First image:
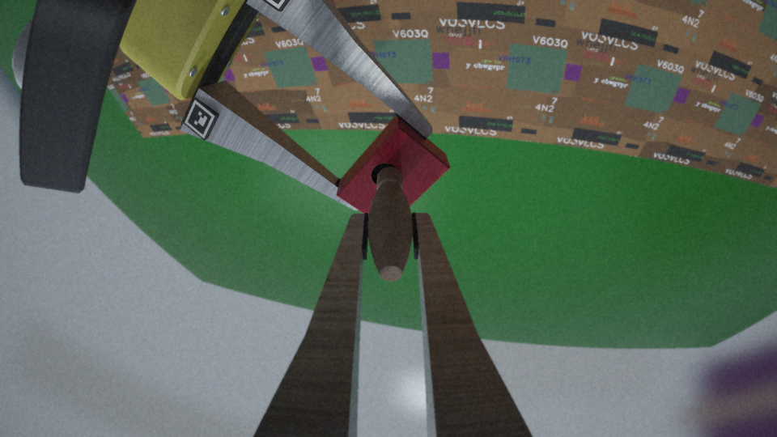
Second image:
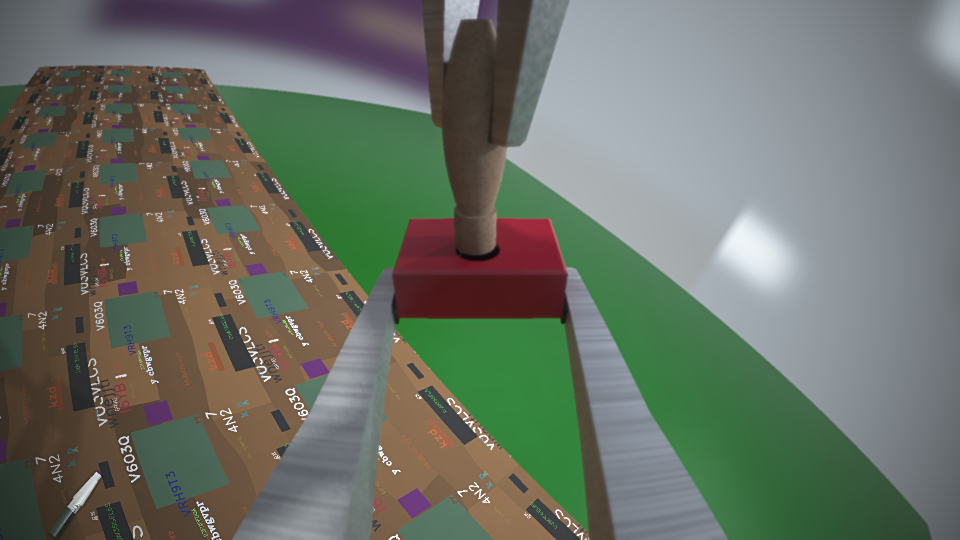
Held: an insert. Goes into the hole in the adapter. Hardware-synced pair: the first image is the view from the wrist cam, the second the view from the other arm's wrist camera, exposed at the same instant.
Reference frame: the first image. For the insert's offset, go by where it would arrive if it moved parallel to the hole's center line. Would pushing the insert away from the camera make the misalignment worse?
Yes
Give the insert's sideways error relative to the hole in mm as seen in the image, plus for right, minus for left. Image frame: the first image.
+2.2 mm
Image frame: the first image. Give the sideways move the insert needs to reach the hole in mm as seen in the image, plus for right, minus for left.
-2.2 mm
